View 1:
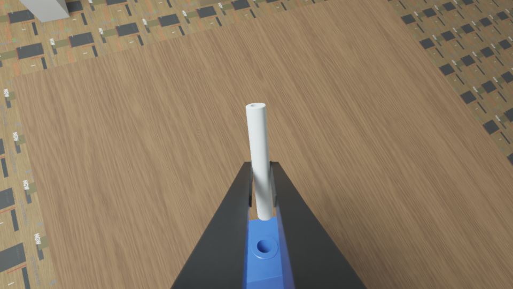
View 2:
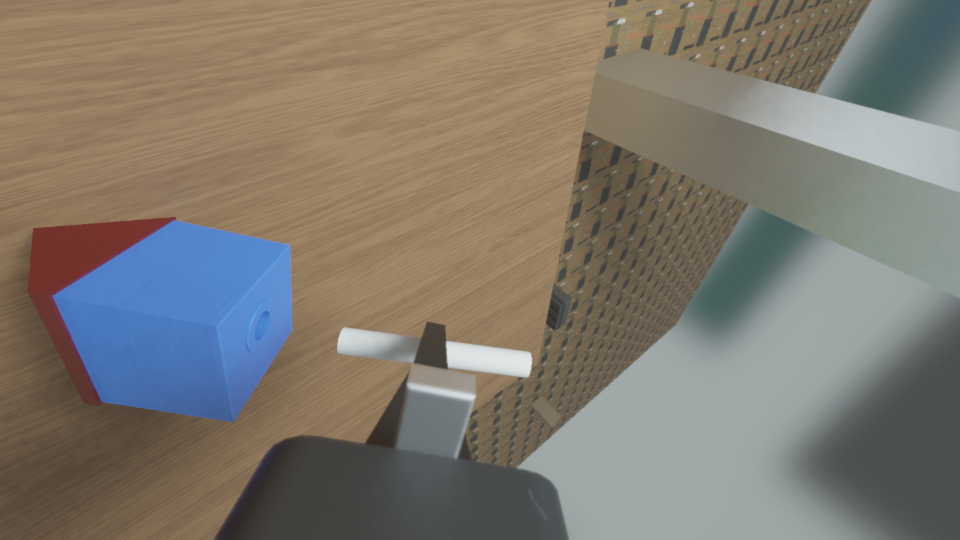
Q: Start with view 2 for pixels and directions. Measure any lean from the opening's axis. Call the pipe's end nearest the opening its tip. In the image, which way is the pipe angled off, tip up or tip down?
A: Tip down

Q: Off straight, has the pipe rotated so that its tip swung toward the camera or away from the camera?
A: Away from the camera

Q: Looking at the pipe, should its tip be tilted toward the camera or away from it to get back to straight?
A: toward
